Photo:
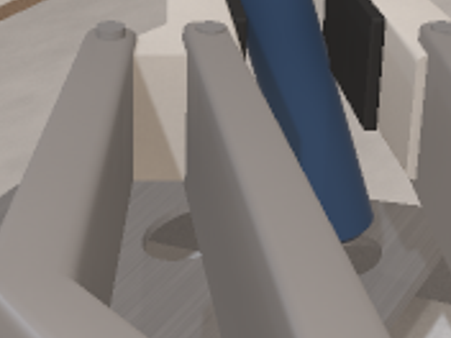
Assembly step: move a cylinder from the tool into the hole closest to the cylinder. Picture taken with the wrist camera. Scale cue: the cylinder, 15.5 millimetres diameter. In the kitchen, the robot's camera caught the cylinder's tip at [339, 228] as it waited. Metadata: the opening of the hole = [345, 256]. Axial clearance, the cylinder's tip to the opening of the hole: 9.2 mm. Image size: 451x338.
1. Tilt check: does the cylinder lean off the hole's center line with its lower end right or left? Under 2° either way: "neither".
neither
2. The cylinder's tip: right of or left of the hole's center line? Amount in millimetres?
right, 0.4 mm
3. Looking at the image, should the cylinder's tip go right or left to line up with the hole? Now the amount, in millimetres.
left, 0.4 mm
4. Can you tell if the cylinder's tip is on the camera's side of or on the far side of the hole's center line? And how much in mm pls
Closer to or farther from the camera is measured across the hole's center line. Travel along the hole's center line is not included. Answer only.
camera's side, 4.1 mm
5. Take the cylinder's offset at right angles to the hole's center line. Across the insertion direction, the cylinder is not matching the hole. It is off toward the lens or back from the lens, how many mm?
Toward the lens, 4.1 mm.
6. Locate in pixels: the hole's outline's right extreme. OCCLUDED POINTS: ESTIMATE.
[381, 248]
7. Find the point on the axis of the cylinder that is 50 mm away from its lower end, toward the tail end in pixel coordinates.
[275, 9]
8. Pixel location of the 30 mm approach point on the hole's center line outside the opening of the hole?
[308, 132]
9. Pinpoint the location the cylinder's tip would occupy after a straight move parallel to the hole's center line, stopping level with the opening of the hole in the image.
[350, 266]
